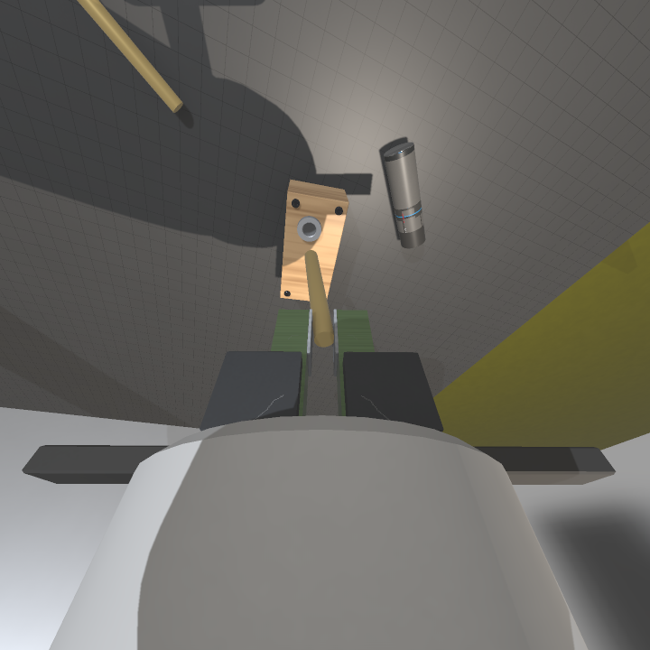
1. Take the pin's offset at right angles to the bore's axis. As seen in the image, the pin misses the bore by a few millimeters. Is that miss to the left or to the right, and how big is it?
To the right, 1 mm
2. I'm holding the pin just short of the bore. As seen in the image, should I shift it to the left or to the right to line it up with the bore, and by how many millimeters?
To the left, 1 mm
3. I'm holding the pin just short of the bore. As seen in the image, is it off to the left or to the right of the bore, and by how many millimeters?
To the right, 1 mm
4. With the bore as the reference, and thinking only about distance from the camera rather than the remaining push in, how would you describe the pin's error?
Further from the camera than the target
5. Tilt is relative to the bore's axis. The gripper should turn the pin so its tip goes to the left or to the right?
So the tip goes to the right.
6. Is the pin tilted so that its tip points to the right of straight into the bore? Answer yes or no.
no
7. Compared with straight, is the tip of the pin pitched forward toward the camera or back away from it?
The tip is pitched back away from the camera.
